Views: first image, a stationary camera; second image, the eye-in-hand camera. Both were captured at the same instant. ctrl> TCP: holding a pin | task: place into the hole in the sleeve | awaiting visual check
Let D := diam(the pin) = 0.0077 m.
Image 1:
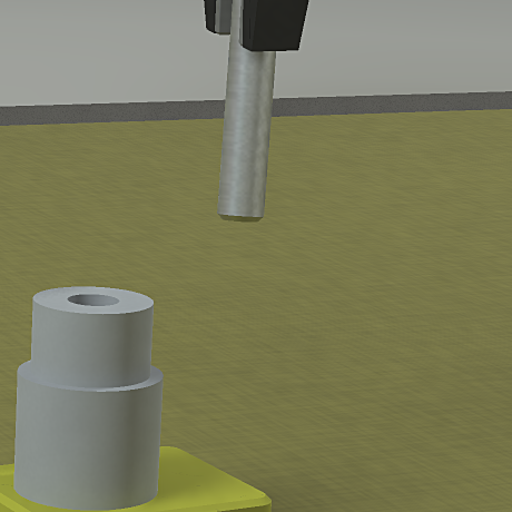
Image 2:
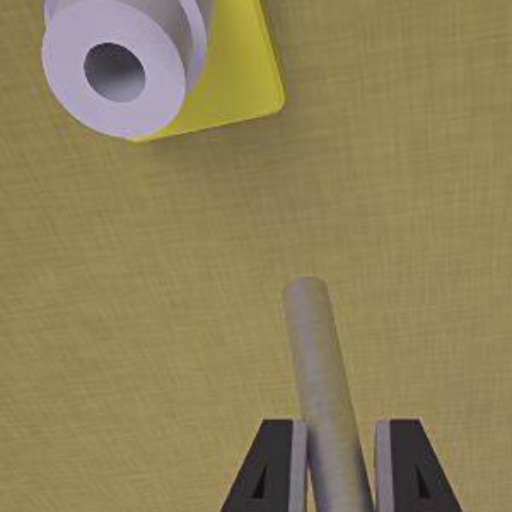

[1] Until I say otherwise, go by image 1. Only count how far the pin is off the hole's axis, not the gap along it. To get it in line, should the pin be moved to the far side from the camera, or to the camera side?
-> To the camera side, 34 mm.
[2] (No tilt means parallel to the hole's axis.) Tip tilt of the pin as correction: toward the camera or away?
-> As correction, the tip should be tilted 8° away from the camera.
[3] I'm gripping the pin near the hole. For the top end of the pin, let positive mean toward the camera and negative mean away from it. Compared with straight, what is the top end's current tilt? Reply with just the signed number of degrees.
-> -8
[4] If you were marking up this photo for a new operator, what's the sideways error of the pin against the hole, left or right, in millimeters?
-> Right, 23 mm
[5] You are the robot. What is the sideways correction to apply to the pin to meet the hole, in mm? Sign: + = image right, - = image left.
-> -23 mm
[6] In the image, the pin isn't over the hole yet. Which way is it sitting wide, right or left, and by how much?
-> Right, 23 mm
